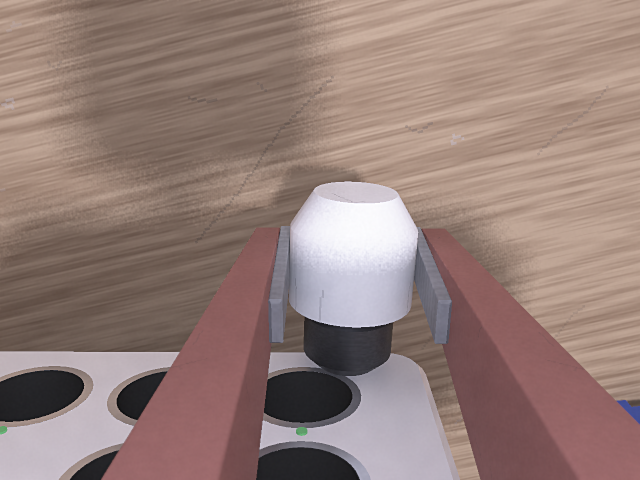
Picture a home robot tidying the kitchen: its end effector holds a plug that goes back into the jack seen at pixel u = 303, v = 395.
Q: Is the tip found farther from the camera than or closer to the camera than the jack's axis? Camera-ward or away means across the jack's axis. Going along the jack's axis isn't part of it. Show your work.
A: Tip at (346, 360), jack at (303, 395)
Gap along the axis ≈ 0.5 mm
Pushed straight in, it lands at (346, 362)
Its miss has a component of 33.5 px farther from the camera
Scale that way ≈ 2.5 px/mm
Offset = 33.5 / 2.5 = 13.4 mm
=> Farther
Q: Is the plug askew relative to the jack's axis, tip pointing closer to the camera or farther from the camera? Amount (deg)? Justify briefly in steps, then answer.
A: If it were straight, the plug would be seen about 62° from end-on
It's seen about 60° from end-on
Its tail end leans 62 - 60 = 2° closer to the camera, so its tip points farther from the camera
=> 2 deg farther
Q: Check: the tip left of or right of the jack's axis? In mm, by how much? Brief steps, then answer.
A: Tip at (346, 360), jack at (303, 395)
Gap along the axis ≈ 0.5 mm
Pushed straight in, it lands at (346, 362)
Its miss has a component of 42.5 px right
Scale that way ≈ 5.0 px/mm
Offset = 42.5 / 5.0 = 8.5 mm
=> 8.5 mm right
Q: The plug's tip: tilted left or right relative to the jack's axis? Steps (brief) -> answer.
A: Tip at (346, 360)
30 mm back along its center line: (354, 224)
If it were straight, that would be at (349, 222)
The difference has a component of 4.8 px right
At about 5.12 px/mm, that's 4.8 / 5.12 = 0.9 mm
Its tail end leans asin(0.9 / 30) = 2° that way, so its tip points left
=> Left
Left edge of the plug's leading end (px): (316, 358)
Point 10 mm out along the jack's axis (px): (303, 347)
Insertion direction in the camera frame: [-0.01, 0.96, 0.29]
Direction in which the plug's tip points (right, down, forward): [-0.04, 0.94, 0.33]
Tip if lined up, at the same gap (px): (303, 393)
